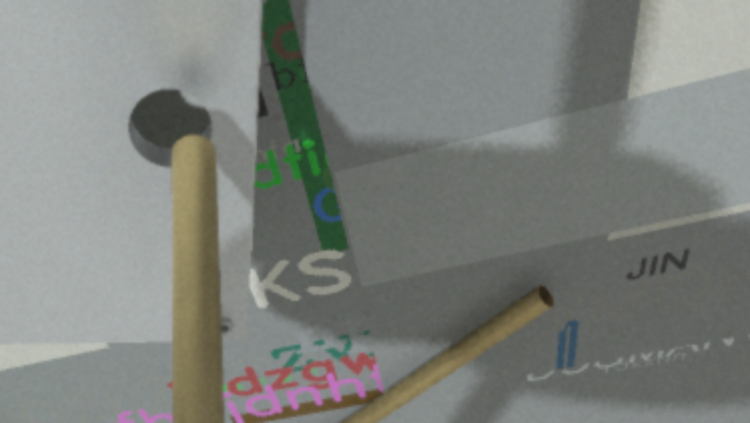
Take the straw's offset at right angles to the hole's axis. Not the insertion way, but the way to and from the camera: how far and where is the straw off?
3 mm too close to the camera

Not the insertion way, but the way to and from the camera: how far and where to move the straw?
3 mm farther from the camera

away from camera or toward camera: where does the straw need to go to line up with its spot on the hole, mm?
away from camera, 3 mm

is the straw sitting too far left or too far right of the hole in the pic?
too far right

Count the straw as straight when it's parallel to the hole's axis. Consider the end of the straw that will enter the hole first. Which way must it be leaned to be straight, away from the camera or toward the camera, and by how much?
Away from the camera, 7.9°
